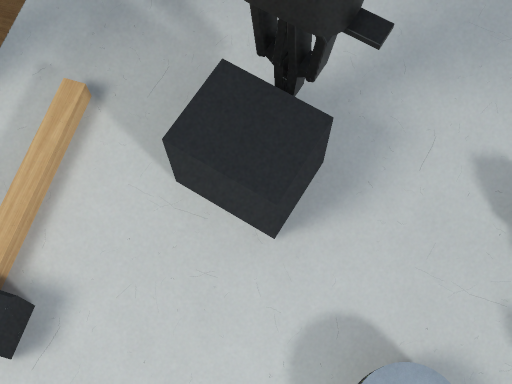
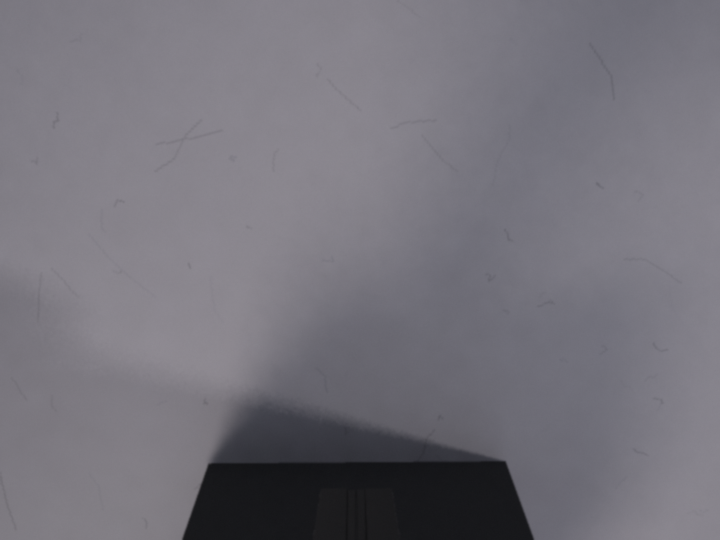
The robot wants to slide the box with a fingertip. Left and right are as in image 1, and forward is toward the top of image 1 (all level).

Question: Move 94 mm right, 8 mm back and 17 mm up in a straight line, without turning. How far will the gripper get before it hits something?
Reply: All the way
